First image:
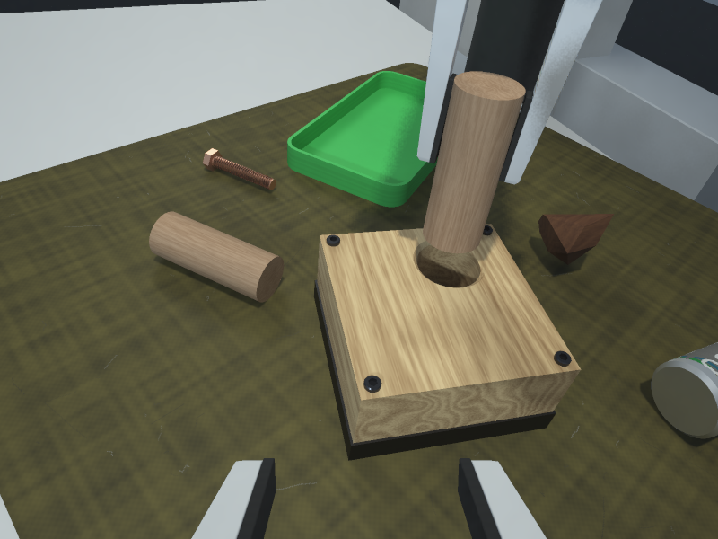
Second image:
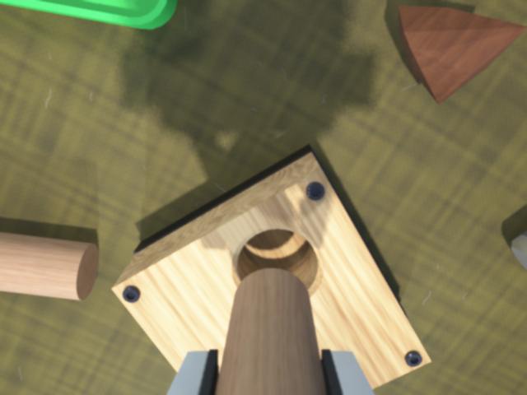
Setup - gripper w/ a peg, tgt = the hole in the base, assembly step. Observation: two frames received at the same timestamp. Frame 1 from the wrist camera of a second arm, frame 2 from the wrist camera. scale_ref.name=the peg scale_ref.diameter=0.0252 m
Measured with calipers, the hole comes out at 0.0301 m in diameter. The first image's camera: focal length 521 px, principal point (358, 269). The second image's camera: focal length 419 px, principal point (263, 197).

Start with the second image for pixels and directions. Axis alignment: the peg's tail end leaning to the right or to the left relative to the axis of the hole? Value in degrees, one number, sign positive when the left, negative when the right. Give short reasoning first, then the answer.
Tip at (271, 303)
30 mm back along its center line: (271, 361)
If it were straight, that would be at (274, 365)
The difference has a component of 2.6 px to the left
At about 3.87 px/mm, that's 2.6 / 3.87 = 0.7 mm
Its tail end leans asin(0.7 / 30) = 1° that way, so its tip points to the right
Answer: 1

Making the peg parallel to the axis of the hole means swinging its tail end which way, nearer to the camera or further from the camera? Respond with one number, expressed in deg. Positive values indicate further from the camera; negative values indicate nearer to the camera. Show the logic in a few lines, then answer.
If it were straight, the peg would be seen about 31° from end-on
It's seen about 29° from end-on
Its tail end leans 31 - 29 = 2° nearer to the camera, so its tip points further from the camera
Answer: 2

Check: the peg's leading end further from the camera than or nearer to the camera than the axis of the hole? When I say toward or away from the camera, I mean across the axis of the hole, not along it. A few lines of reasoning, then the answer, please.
The second image: tip at (271, 303), hole at (277, 269)
The first image: tip at (451, 235), hole at (449, 261)
Let g be the gap along the axis, d the offset away from the second image's camera, and s the offset to the right in the second image
s ≈ -2.6 mm
In the second image it looks 11.0 mm out along the axis: 0.45 g + 0.89 d + 0.02 s = 11.0
In the first image it looks 11.3 mm out along the axis: 0.76 g - 0.65 d + 0.03 s = 11.3
Solving: g = 17.9 mm, d = 3.4 mm
Answer: Further

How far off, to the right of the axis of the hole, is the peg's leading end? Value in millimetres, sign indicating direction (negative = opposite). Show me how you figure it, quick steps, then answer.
Tip at (271, 303), hole at (277, 269)
Gap along the axis ≈ 17.9 mm
Pushed straight in, it lands at (270, 277)
Its miss has a component of 7.2 px to the left
Scale that way ≈ 2.73 px/mm
Offset = 7.2 / 2.73 = 2.6 mm
Answer: -2.6
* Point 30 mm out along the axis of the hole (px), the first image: (464, 210)
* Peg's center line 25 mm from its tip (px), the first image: (463, 186)
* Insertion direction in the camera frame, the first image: [-0.10, 0.72, 0.69]
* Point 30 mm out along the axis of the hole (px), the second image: (281, 315)
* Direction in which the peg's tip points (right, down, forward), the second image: [0.02, -0.25, 0.97]
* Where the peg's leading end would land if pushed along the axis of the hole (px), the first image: (442, 264)

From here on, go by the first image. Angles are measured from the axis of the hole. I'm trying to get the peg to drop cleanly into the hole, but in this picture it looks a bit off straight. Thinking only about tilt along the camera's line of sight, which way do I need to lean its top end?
Toward the camera

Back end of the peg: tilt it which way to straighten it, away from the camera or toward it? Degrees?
Toward the camera, 2°

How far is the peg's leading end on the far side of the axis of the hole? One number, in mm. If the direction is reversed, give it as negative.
-3.4

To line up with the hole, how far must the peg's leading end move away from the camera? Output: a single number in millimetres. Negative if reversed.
3.4
